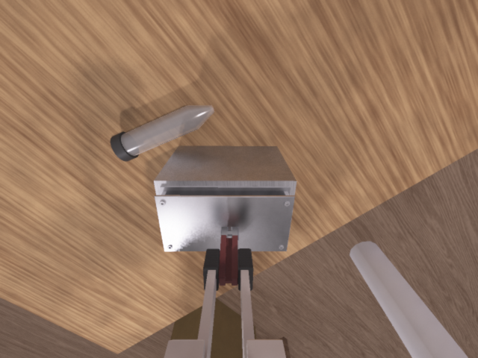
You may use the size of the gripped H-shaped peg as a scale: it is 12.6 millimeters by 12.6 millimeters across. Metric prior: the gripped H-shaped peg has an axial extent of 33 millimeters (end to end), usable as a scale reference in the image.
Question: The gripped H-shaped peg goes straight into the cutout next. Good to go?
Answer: Not yet. Swing the gripped H-shaped peg's back end 17° nearer to the camera, pivoting on its tip. Move the gripped H-shaped peg 1 mm further from the camera. Then push it straight in.
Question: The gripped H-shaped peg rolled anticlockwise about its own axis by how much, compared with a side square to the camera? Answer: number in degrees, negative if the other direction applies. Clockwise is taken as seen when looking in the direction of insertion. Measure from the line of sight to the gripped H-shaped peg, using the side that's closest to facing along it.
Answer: 1
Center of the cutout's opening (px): [229, 233]
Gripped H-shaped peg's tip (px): [229, 239]
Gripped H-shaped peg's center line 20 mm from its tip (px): [228, 264]
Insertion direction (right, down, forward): [-0.01, -0.45, 0.89]
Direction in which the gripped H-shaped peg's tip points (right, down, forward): [0.00, -0.70, 0.72]
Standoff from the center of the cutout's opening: 7 mm
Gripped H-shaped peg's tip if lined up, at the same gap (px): [229, 240]
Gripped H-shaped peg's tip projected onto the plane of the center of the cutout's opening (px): [229, 233]
